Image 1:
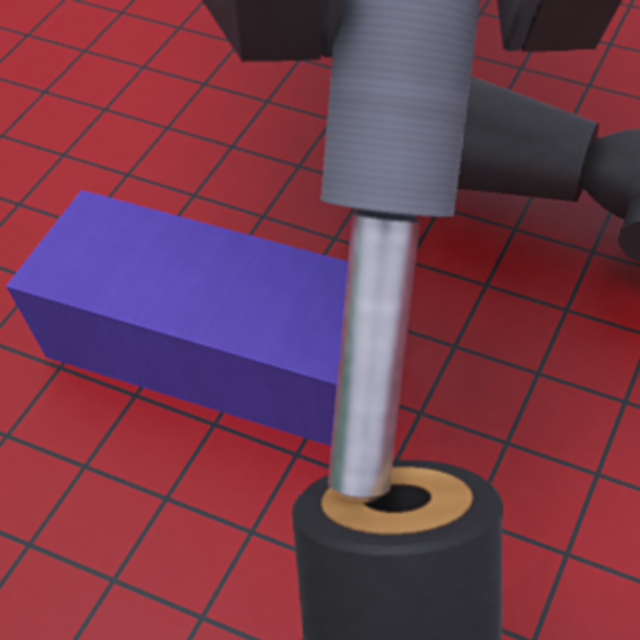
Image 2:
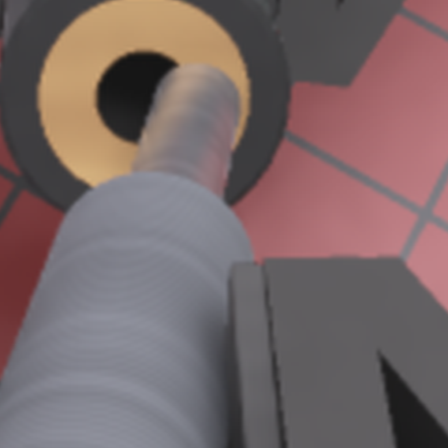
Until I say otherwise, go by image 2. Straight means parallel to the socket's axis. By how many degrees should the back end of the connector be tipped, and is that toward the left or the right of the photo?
9°, toward the right.
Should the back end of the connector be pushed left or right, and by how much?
Right, 9°
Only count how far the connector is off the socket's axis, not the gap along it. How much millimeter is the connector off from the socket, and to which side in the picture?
3 mm to the right
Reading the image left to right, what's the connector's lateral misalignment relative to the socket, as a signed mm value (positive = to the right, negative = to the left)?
+3 mm
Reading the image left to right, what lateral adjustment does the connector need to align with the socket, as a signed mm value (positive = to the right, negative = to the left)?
-3 mm
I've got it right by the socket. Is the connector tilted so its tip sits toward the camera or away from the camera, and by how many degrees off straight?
Tip toward the camera, 2°
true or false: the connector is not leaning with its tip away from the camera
true
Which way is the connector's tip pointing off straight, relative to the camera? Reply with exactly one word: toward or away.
toward
